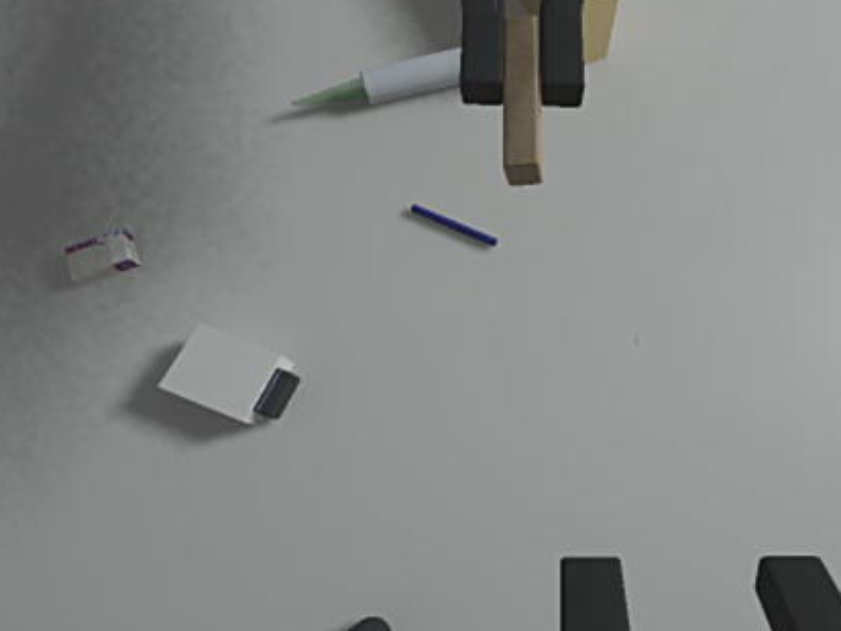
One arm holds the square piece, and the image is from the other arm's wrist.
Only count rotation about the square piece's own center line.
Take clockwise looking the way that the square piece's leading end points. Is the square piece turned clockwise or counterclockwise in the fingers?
Clockwise

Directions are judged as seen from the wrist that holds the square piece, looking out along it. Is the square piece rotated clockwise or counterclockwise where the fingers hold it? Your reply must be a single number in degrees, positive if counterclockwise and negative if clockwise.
-10
